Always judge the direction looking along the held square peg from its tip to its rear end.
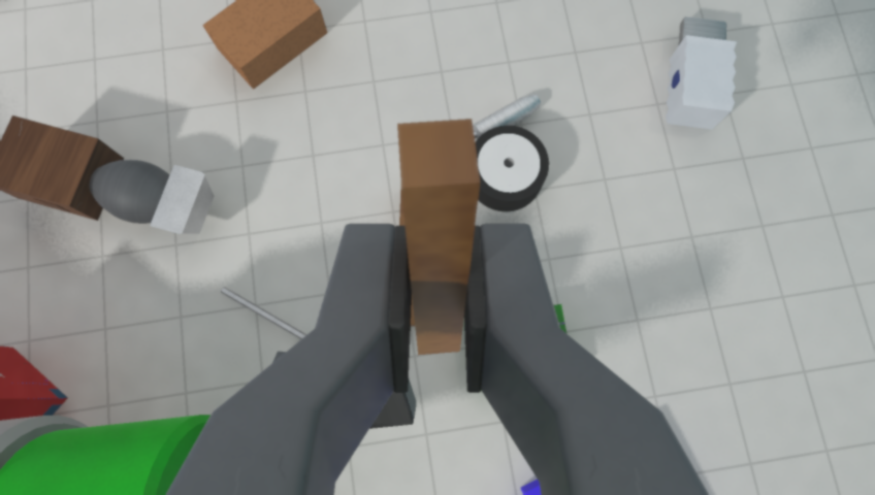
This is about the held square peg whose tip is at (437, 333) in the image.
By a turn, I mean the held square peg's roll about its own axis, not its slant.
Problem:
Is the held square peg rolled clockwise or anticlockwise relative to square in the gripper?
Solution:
clockwise
